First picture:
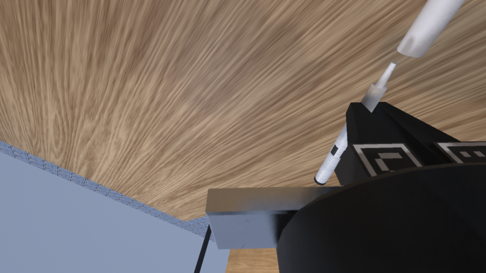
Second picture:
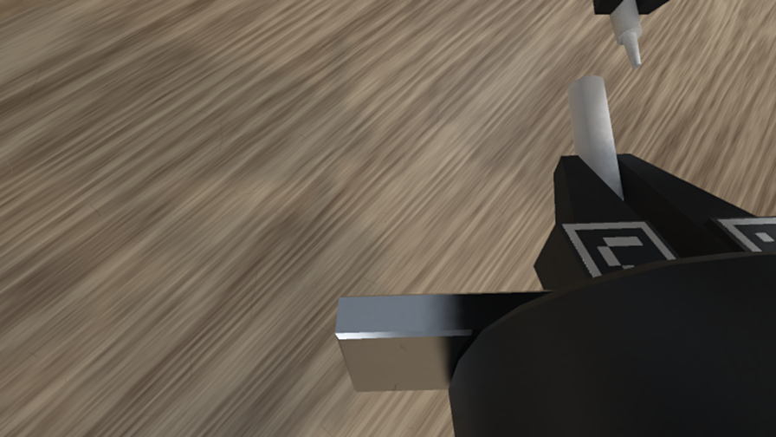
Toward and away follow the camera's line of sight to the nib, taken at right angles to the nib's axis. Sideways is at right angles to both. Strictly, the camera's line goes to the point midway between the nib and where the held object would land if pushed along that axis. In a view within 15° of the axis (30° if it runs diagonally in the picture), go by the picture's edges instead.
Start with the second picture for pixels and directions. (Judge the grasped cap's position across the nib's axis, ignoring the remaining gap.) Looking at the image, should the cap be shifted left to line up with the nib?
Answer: No

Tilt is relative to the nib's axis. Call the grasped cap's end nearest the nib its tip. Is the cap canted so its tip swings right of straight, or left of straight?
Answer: Right
